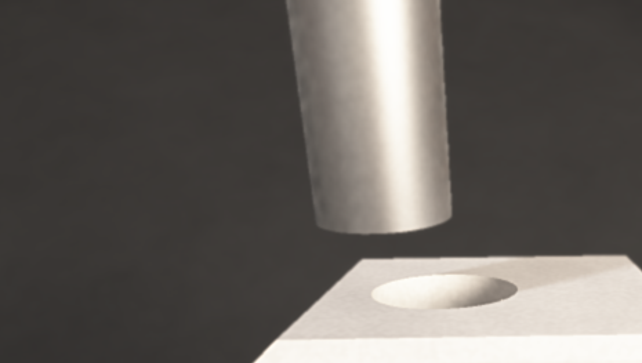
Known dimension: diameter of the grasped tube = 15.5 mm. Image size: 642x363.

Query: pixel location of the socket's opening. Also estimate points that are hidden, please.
(445, 290)
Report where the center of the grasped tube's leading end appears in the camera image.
(384, 217)
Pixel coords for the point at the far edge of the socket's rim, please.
(441, 275)
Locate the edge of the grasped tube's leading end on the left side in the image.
(316, 220)
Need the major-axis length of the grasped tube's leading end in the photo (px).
135
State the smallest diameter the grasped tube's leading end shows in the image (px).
29
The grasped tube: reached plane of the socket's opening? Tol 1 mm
no
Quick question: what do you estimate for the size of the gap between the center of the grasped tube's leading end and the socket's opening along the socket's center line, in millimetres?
10.2
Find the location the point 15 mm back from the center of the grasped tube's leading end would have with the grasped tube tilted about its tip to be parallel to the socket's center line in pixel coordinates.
(375, 79)
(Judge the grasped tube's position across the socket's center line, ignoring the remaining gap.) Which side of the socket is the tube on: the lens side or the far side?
the lens side
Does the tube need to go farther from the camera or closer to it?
Farther from the camera, by 4.8 mm.
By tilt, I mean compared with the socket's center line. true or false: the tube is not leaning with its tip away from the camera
false
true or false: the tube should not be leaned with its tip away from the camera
true
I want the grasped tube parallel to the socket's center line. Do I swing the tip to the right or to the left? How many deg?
1 degree left
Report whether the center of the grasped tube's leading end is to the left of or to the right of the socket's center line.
left
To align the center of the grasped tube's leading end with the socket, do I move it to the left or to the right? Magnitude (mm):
6.8 mm right
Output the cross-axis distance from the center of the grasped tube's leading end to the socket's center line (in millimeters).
8.3
